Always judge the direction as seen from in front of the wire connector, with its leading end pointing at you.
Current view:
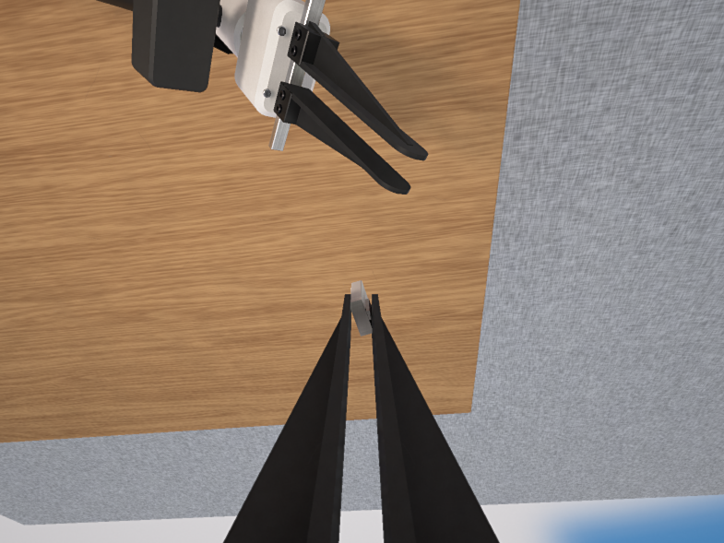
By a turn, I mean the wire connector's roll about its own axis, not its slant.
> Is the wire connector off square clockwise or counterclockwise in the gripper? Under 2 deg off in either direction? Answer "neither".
Clockwise
